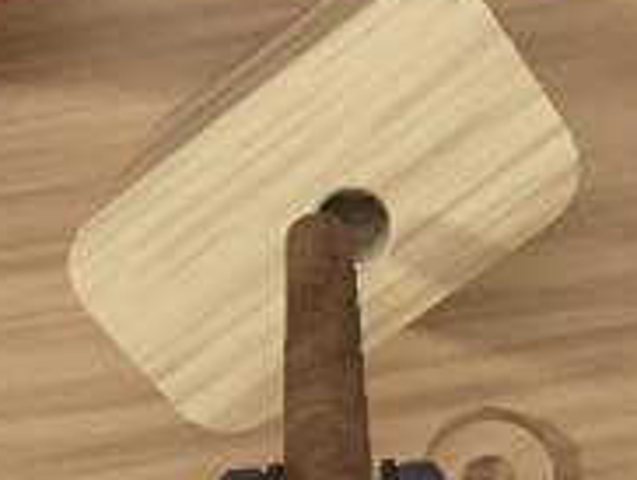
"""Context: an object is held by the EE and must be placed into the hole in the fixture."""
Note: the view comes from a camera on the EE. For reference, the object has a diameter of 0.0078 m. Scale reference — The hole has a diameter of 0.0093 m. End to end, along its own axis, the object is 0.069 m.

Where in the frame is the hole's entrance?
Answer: [353, 227]
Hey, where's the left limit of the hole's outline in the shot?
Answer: [315, 223]
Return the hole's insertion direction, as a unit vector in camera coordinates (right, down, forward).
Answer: [-0.09, -0.47, 0.88]
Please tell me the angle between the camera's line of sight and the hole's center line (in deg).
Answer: 16
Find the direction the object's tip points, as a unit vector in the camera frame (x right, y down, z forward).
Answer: [-0.13, -0.63, 0.77]
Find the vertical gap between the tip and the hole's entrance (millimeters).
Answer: 11.4
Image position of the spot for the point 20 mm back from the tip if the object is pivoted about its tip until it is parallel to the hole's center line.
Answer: [311, 301]
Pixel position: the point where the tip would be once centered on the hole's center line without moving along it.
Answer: [351, 255]
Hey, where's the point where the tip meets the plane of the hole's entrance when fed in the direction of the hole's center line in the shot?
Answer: [323, 216]
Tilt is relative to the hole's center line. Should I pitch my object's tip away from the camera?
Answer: Yes.
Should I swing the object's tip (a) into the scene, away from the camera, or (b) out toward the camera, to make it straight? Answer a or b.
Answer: a
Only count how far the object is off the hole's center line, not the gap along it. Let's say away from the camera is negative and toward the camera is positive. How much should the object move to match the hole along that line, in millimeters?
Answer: -0.9 mm
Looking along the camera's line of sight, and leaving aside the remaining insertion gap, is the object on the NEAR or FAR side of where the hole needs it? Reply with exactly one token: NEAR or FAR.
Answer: NEAR
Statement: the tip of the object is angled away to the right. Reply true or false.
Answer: false
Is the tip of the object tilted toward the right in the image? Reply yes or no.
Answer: no
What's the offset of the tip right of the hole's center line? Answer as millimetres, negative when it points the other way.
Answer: -3.7
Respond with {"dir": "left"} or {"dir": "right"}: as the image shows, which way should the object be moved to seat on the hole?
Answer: {"dir": "right"}
